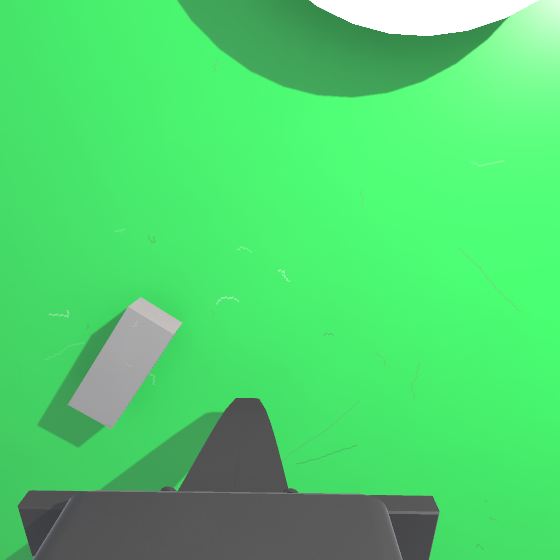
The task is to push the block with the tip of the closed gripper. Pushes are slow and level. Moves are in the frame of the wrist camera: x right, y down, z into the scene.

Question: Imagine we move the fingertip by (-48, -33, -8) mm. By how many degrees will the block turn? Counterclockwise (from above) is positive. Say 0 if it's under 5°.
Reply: 37
